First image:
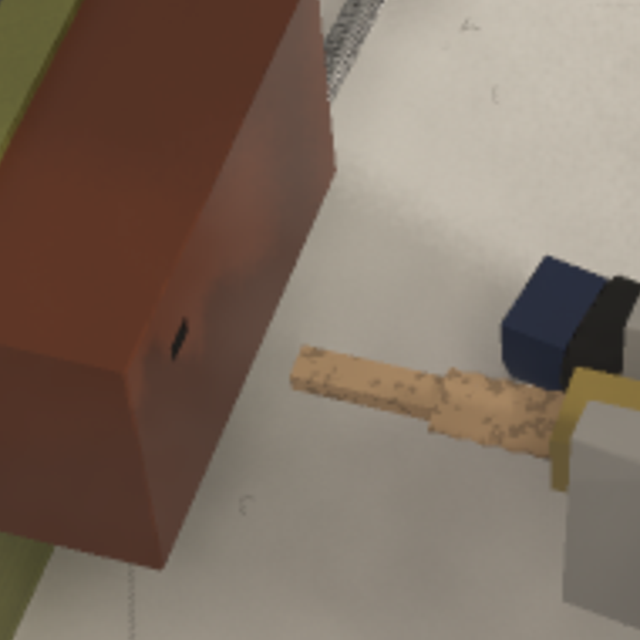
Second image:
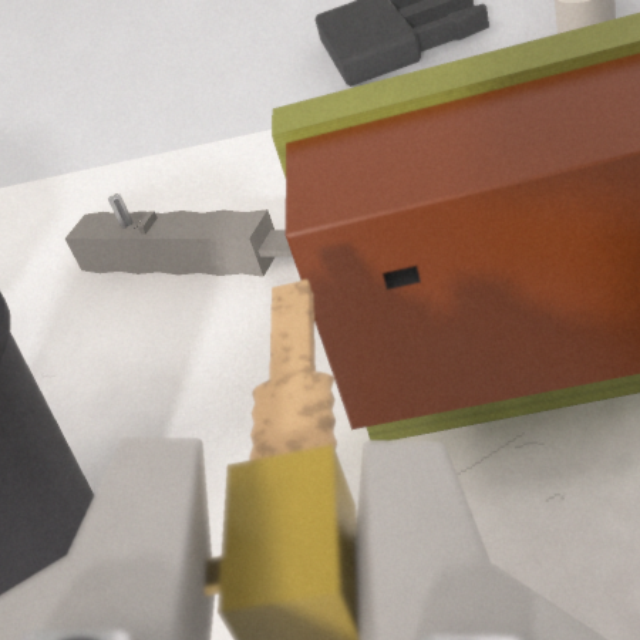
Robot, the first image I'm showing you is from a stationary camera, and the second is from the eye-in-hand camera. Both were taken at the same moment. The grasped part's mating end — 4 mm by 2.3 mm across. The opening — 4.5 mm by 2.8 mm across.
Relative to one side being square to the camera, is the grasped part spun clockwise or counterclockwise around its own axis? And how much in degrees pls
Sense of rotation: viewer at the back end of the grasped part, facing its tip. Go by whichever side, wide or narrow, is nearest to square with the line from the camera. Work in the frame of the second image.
counterclockwise, 16°
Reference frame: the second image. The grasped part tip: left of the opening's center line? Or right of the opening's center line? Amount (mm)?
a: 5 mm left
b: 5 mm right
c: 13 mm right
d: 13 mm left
d
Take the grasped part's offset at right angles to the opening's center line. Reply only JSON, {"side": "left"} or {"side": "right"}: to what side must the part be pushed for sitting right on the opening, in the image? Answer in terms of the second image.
{"side": "right"}
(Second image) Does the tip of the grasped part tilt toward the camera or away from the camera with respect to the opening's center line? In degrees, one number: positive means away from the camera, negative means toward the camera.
0
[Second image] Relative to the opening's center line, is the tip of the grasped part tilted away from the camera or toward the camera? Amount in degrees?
0°
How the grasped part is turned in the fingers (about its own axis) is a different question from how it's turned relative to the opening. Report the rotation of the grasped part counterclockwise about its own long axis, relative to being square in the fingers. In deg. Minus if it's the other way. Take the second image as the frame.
16
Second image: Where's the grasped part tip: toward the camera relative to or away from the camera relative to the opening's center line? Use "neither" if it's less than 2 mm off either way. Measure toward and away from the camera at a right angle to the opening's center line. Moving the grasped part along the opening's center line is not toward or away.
toward
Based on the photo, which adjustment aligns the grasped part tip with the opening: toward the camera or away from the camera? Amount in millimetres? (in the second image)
away, 13 mm
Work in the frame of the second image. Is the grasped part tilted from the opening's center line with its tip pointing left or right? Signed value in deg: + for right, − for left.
0
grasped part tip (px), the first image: (296, 366)
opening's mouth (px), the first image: (179, 339)
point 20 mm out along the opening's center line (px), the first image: (359, 380)
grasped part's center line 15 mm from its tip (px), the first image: (441, 400)
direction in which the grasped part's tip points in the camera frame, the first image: [-0.95, -0.21, 0.23]
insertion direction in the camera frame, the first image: [-0.95, -0.21, 0.23]
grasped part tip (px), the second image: (292, 291)
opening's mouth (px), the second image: (401, 277)
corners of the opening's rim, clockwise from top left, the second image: (382, 273), (417, 265), (421, 282), (386, 290)
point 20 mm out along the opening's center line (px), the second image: (416, 383)
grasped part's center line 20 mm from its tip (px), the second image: (292, 425)
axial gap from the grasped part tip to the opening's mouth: 18 mm
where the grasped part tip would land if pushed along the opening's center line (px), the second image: (292, 200)
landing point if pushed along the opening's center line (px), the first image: (128, 328)
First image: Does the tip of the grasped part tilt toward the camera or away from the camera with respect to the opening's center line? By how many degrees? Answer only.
0°
